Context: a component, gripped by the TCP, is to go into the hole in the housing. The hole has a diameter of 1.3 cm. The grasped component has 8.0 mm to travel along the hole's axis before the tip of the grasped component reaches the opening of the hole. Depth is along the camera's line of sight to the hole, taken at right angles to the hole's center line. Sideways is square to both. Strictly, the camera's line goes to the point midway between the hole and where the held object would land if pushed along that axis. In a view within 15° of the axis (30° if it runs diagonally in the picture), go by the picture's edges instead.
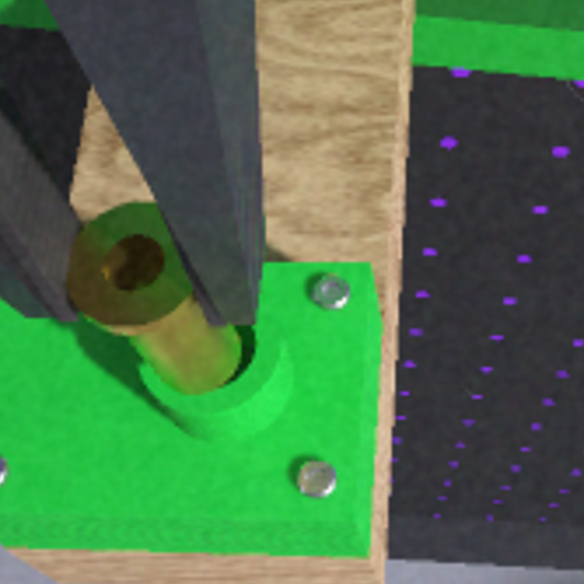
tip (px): (197, 354)
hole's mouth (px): (209, 346)
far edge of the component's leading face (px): (179, 320)
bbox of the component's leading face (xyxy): [154, 314, 240, 394]
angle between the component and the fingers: 4°
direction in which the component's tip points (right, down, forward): [0.10, 0.37, 0.92]
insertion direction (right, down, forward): [0.06, 0.39, 0.92]
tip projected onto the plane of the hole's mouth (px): (211, 378)

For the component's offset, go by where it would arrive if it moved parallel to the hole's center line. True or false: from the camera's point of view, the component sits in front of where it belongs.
True

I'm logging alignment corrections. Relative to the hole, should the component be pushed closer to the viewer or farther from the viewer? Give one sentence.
It should be pushed farther from the viewer.

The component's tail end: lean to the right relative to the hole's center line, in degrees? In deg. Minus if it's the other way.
-2

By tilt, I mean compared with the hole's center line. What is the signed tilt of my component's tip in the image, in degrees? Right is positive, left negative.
2°
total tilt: 2°
